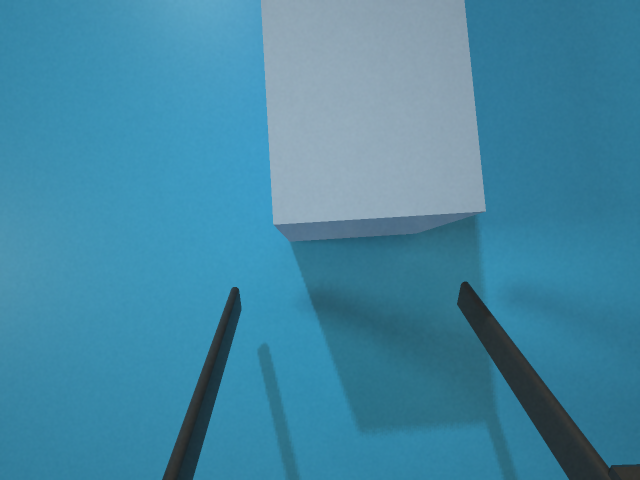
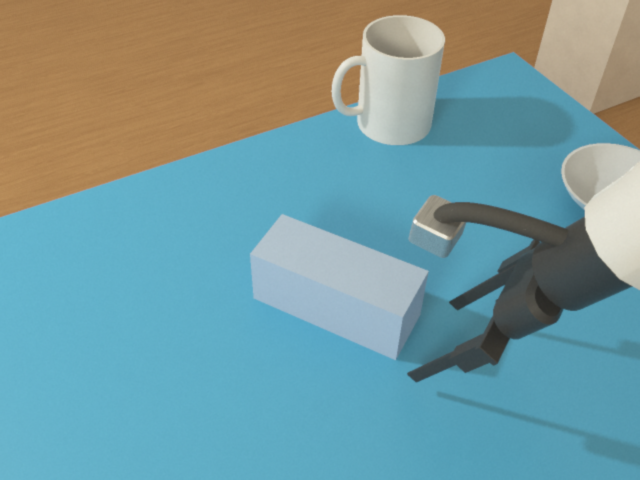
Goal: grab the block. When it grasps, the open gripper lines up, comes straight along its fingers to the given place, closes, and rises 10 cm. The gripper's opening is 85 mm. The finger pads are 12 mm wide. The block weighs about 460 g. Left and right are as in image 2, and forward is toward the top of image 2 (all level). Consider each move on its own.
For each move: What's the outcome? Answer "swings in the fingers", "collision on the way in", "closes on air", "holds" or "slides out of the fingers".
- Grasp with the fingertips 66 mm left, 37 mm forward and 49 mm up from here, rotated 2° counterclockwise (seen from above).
closes on air
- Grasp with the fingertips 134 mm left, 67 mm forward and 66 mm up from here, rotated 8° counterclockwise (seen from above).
closes on air
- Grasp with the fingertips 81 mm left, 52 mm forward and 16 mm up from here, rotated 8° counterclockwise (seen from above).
holds
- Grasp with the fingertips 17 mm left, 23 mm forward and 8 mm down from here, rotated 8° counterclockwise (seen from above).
swings in the fingers
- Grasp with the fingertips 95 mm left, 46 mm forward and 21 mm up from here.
holds
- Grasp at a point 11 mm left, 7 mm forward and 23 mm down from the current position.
collision on the way in
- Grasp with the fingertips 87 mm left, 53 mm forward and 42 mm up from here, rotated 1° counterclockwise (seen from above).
holds
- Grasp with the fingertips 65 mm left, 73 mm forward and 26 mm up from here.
collision on the way in
